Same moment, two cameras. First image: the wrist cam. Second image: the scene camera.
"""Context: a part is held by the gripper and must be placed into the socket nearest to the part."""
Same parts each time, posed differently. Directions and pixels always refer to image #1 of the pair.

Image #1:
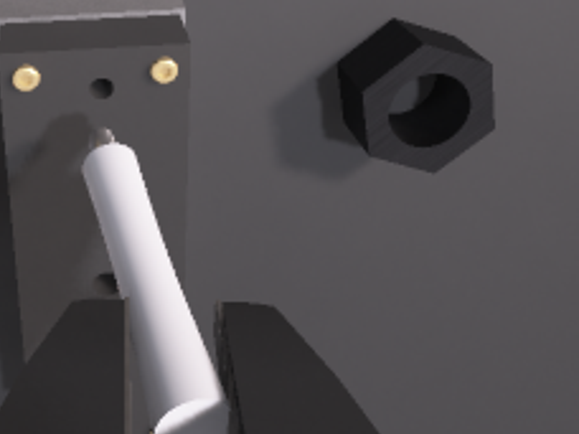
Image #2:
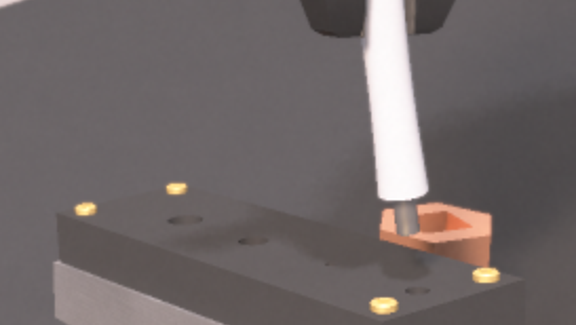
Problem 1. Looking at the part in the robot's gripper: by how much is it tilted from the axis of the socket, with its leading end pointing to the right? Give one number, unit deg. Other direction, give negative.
-7
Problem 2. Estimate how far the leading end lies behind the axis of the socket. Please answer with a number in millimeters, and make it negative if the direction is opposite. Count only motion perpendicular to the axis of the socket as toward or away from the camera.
3.5

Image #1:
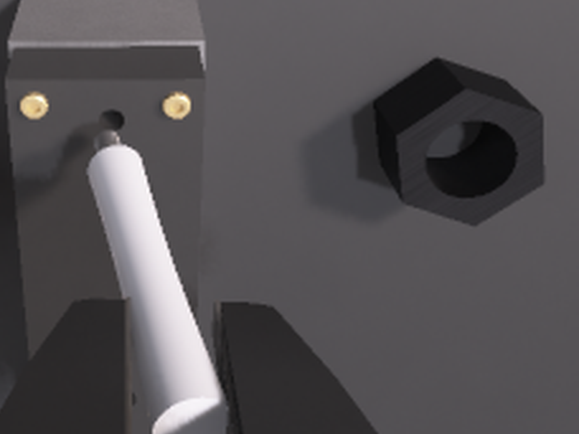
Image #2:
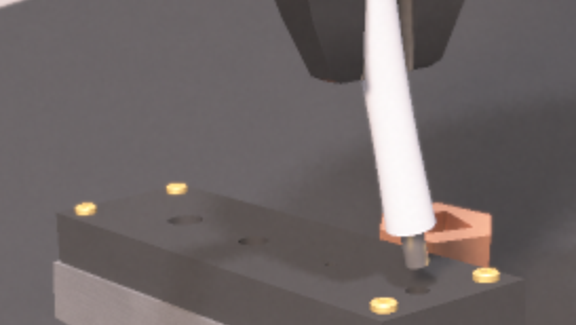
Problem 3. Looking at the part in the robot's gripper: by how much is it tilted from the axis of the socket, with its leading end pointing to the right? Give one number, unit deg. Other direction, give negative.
-12
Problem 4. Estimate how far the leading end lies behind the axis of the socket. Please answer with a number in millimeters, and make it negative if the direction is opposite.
0.9

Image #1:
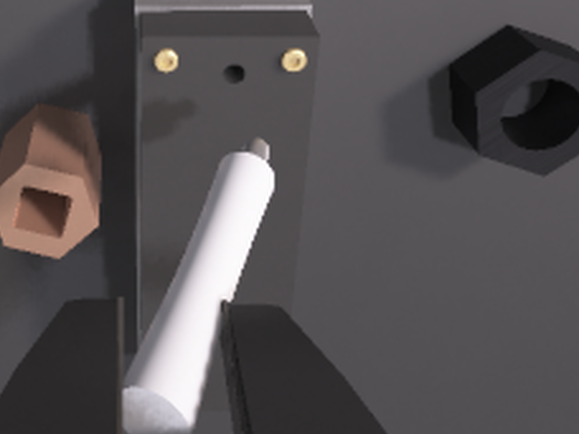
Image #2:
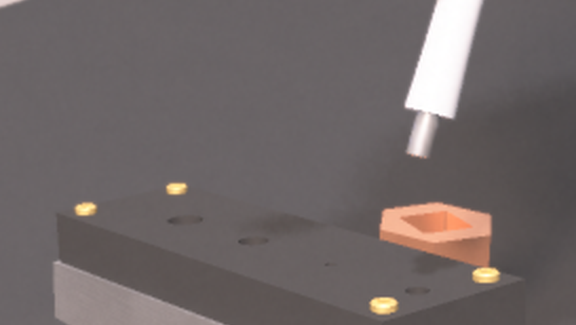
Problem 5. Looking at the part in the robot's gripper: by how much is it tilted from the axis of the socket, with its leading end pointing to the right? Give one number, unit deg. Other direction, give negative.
21
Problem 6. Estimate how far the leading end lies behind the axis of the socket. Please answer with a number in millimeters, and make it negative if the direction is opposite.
-1.1

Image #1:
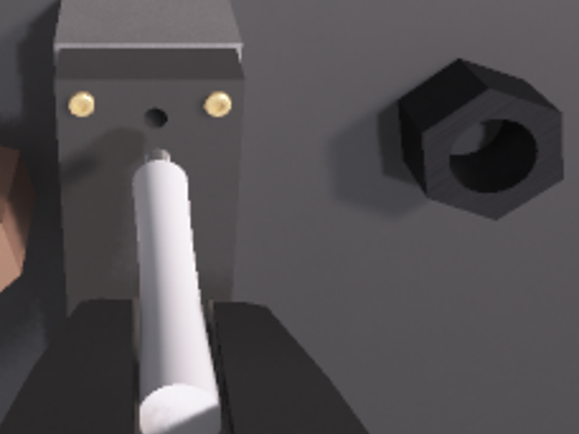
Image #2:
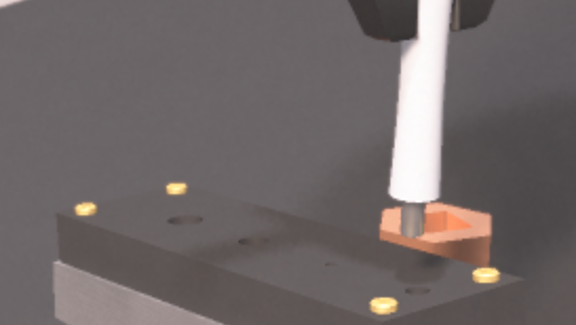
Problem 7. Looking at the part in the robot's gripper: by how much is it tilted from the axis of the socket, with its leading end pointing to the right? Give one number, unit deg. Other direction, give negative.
-1
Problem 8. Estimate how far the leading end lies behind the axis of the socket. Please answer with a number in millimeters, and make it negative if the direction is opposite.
1.3

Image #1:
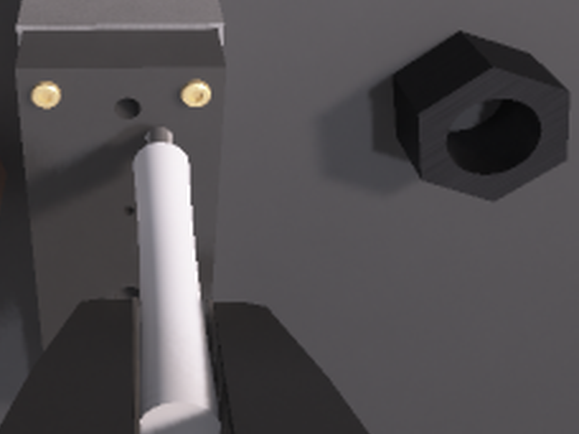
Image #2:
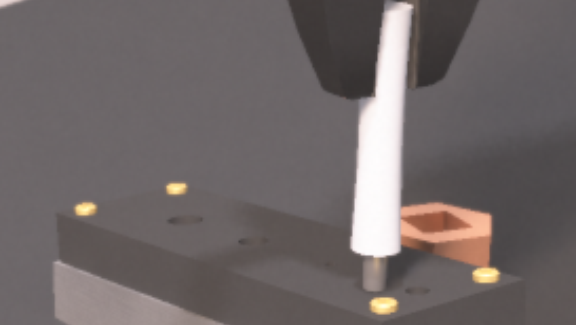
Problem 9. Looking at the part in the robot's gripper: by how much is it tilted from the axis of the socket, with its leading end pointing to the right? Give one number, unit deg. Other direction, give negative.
0
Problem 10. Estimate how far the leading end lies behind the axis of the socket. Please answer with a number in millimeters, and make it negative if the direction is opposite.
6.5

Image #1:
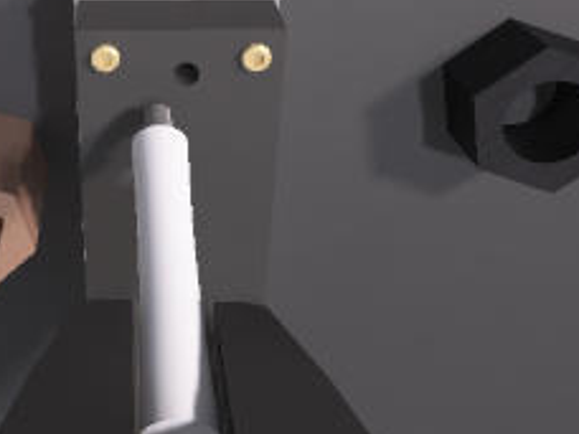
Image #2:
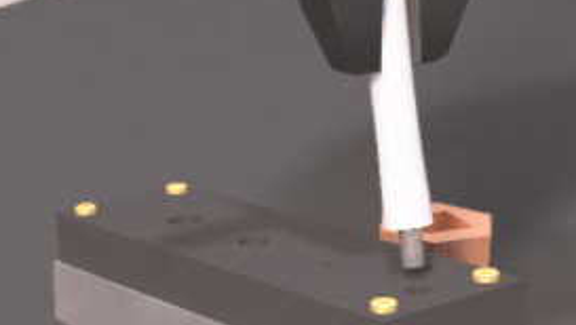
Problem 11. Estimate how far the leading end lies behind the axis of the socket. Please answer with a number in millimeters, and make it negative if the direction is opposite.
6.2
